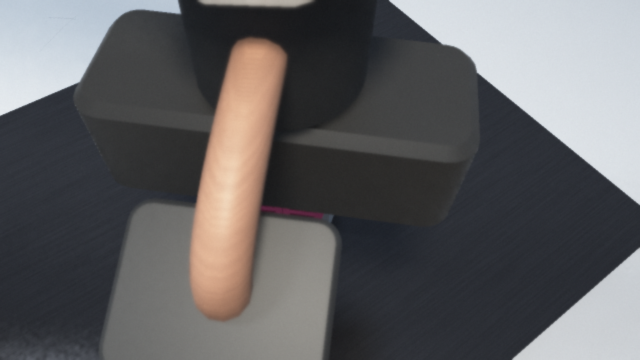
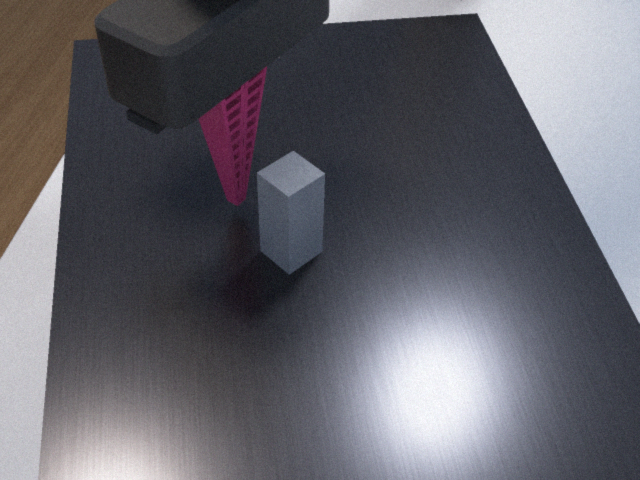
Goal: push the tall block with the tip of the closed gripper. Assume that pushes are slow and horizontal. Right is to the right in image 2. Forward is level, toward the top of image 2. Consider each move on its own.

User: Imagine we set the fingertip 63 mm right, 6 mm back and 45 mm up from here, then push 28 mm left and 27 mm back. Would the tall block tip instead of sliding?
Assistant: Yes.

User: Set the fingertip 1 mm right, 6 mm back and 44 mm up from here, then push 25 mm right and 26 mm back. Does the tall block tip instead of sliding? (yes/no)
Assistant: yes

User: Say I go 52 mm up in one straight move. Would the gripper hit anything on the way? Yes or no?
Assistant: No

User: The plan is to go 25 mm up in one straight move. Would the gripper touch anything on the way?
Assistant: No.
